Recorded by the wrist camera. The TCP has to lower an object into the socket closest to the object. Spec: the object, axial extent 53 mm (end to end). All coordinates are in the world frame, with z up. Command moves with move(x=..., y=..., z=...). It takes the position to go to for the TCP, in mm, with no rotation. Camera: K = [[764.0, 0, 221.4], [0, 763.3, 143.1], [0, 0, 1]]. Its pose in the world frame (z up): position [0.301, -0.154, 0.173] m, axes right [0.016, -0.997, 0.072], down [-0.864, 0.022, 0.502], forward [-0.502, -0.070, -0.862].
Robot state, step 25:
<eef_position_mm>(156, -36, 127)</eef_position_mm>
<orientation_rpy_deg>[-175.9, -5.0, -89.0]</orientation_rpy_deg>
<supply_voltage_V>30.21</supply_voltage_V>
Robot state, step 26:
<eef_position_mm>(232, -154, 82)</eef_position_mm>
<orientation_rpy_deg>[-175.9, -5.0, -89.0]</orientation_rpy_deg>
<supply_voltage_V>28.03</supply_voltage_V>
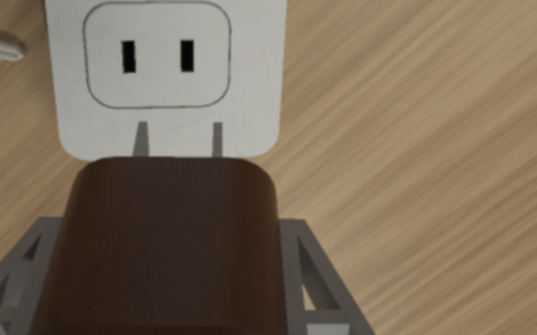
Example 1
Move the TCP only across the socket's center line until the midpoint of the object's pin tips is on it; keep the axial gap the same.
move(x=230, y=-150, z=82)

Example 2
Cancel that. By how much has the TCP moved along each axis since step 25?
(76, -118, -45)

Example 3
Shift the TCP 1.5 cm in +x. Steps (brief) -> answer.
Now at (232, -154, 82)
Move by (15, 0, 0)
x: 232 + 15 = 247
y: -154 + 0 = -154
z: 82 + 0 = 82
Final answer: move(x=247, y=-154, z=82)

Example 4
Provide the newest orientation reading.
[-175.9, -5.0, -89.0]
